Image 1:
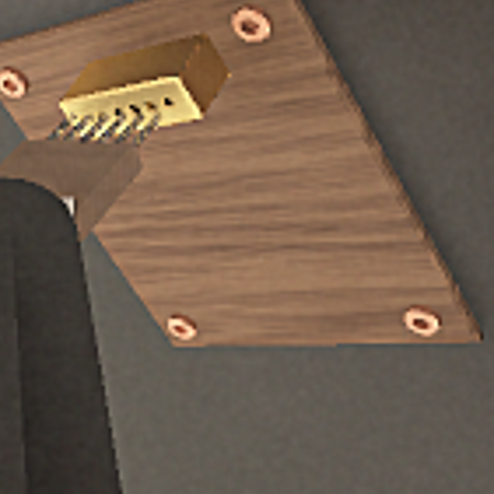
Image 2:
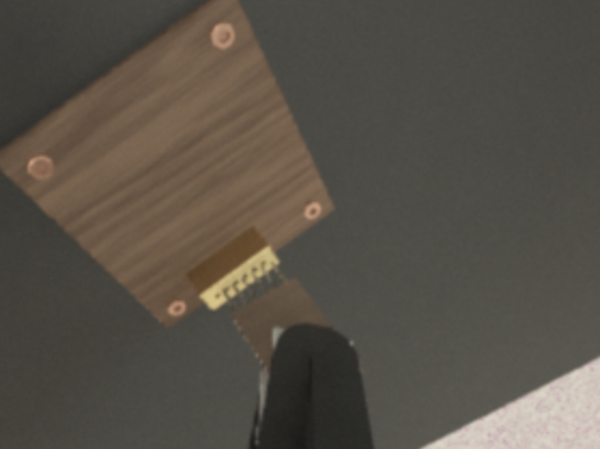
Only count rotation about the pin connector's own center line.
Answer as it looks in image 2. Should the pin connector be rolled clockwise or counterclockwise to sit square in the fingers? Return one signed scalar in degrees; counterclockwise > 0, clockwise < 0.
-26

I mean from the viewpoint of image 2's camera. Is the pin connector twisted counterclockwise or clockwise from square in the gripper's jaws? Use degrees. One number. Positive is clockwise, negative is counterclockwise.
-26

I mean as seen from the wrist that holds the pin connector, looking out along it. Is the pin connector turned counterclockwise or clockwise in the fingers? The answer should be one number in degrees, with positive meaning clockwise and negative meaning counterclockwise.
-26

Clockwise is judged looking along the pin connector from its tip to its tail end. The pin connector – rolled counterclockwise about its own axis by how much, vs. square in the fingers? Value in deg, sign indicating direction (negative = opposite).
-26
